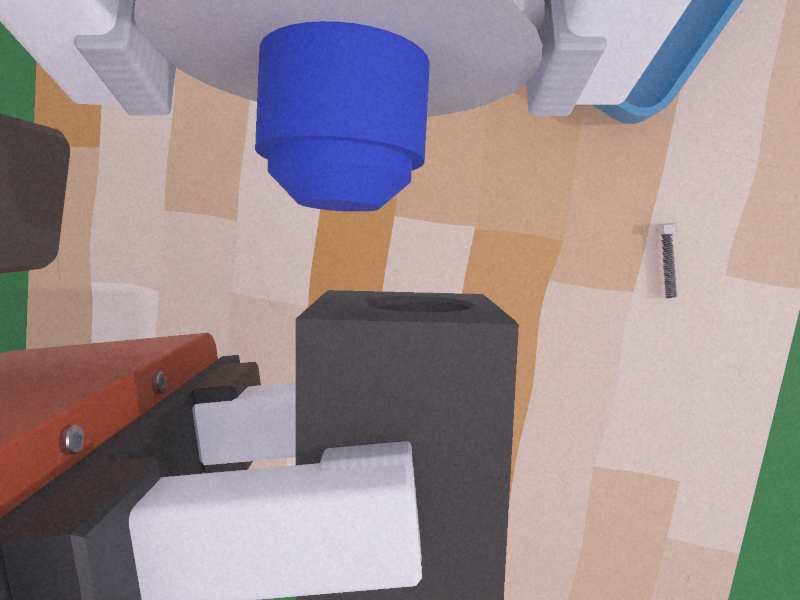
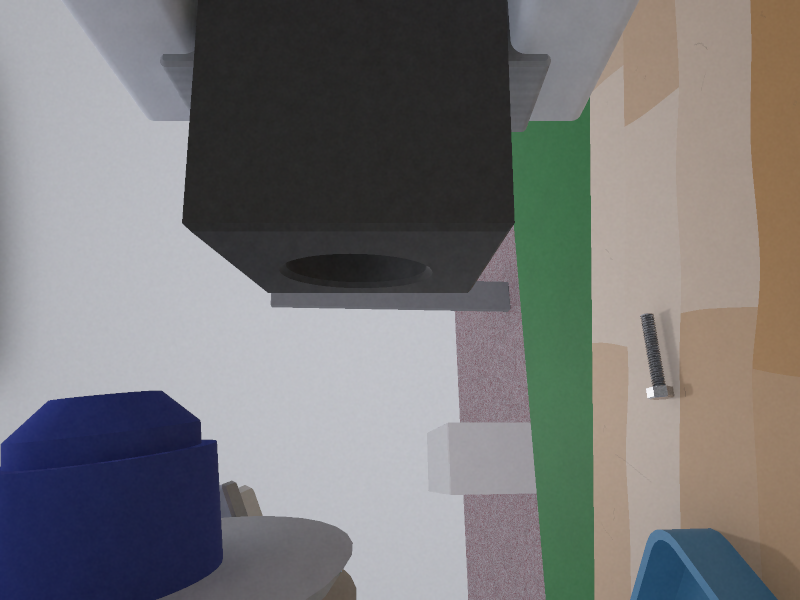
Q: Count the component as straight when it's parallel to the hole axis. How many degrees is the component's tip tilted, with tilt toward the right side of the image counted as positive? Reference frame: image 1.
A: -1.7°

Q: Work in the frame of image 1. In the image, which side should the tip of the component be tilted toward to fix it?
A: Right

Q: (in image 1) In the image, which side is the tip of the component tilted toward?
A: Left

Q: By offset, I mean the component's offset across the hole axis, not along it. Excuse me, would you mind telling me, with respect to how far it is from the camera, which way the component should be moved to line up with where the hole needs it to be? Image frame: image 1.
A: Farther from the camera

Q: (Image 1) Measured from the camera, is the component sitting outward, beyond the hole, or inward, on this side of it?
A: Inward

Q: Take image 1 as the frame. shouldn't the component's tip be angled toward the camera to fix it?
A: no

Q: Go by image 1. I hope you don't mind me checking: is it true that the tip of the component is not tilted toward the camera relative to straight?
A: No

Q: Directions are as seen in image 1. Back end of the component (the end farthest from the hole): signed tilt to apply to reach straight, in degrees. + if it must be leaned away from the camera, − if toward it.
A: -5.9°

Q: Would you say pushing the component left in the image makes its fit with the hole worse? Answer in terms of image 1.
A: Yes

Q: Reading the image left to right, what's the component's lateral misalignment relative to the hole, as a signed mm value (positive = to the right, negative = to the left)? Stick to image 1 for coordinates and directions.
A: -13.4 mm
